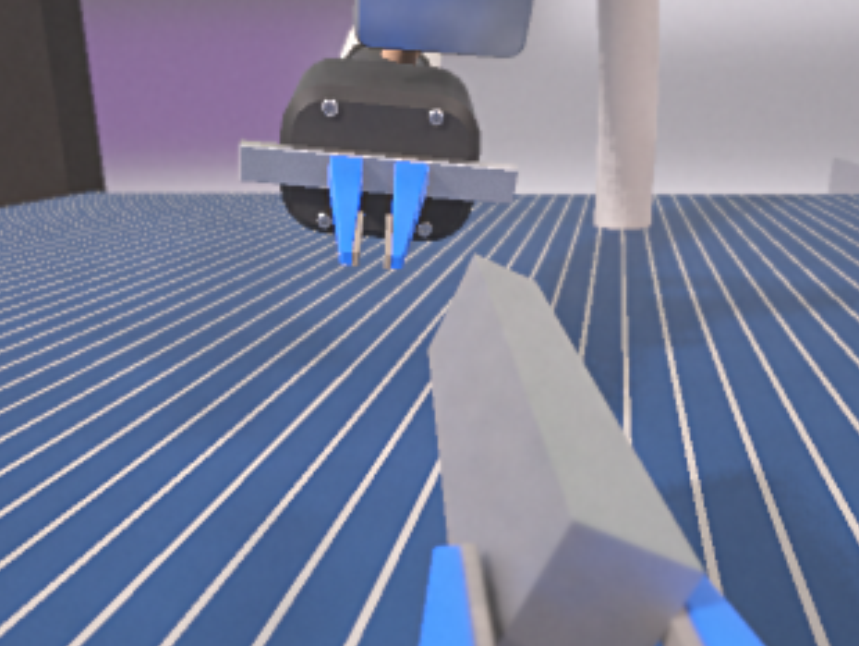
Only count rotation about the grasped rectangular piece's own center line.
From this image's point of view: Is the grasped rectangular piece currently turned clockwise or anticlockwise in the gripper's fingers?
Clockwise
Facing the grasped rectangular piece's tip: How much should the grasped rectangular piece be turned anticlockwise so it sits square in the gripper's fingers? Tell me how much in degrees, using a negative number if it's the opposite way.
-25
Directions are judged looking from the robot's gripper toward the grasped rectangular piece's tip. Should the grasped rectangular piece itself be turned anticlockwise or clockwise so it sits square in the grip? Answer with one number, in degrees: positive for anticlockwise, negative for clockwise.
+25
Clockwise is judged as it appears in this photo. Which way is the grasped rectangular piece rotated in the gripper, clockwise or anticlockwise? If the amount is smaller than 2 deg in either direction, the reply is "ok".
Clockwise
